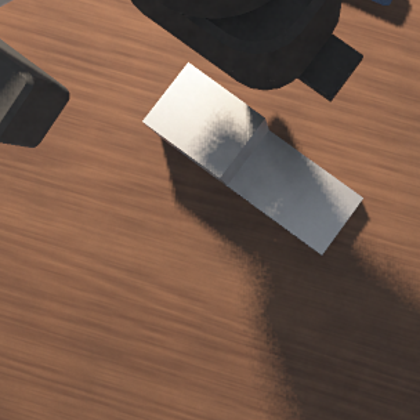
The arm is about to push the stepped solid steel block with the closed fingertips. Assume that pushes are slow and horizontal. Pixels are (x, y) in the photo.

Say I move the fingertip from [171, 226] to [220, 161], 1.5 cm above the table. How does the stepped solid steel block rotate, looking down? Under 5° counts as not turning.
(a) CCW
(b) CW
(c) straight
c
